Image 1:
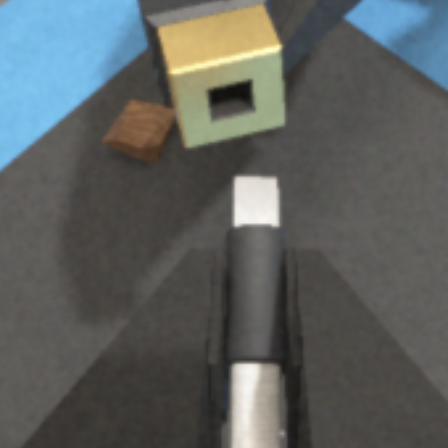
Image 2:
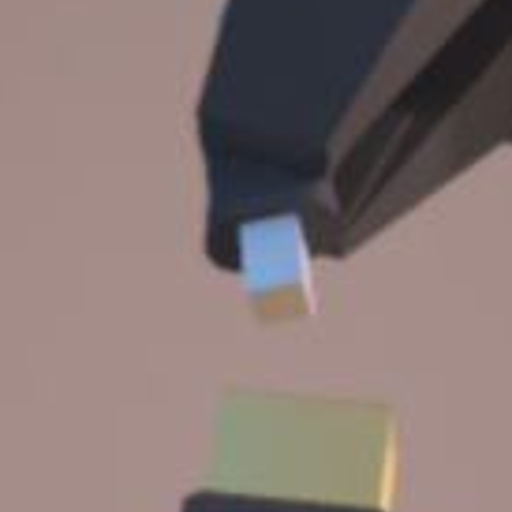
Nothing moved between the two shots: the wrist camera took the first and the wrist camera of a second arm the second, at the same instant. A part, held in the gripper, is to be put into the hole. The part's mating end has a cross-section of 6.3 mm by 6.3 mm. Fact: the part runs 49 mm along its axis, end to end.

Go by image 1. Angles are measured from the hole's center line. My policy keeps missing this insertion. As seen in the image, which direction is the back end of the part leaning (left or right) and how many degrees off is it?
Left, 17 degrees
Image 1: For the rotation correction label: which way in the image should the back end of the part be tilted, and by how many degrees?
Right, 17°
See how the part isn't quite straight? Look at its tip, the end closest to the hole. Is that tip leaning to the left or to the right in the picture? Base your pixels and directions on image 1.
Right
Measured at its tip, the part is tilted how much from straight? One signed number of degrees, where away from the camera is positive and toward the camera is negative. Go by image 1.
-12°
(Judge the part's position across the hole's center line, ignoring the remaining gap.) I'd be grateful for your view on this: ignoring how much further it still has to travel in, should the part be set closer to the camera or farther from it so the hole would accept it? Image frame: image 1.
closer
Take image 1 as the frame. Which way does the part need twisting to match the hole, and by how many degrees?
Counterclockwise, 7°
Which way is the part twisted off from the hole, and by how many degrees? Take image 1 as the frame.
Clockwise, 7°
